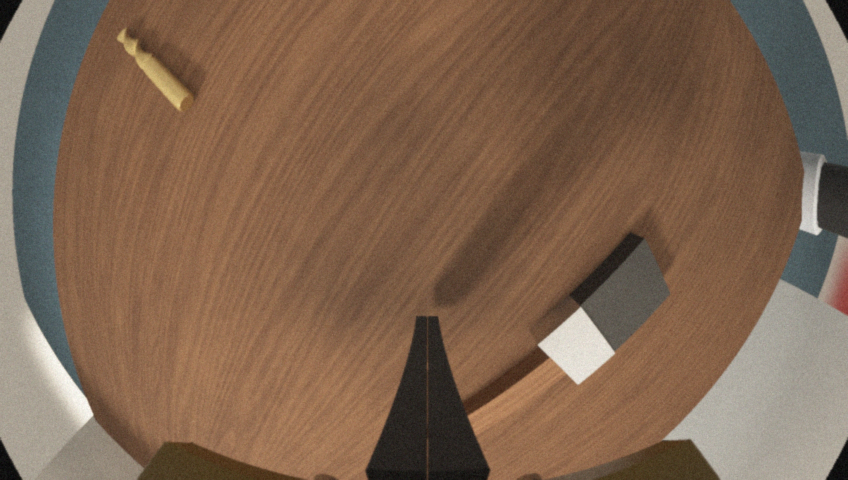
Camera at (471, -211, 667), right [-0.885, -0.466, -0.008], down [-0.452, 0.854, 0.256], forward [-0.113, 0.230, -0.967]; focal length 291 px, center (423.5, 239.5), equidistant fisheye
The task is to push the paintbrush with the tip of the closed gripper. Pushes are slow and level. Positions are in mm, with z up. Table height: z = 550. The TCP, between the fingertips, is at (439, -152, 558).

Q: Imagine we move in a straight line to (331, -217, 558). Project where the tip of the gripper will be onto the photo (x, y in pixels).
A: (658, 296)

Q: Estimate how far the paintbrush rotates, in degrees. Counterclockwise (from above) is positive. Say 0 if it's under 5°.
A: -23

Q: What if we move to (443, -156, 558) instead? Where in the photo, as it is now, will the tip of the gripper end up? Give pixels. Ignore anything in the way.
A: (421, 315)

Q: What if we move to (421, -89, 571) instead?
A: (400, 438)
